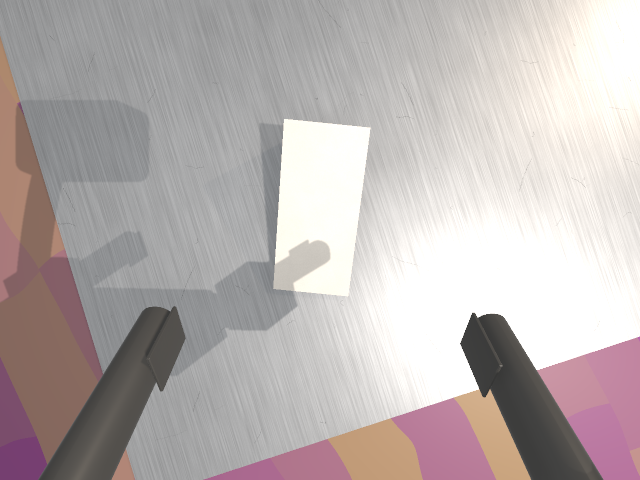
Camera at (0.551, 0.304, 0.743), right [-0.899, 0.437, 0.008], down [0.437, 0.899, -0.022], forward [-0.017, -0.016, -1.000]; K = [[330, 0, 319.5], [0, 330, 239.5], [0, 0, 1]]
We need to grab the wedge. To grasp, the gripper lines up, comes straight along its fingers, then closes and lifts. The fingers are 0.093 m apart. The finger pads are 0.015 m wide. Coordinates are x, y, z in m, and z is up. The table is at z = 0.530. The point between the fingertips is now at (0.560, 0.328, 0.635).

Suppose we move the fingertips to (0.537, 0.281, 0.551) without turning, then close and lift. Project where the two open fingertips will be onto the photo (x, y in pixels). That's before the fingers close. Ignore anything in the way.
(242, 200) and (401, 204)

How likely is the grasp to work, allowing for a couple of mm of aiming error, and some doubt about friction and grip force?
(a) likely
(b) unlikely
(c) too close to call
c
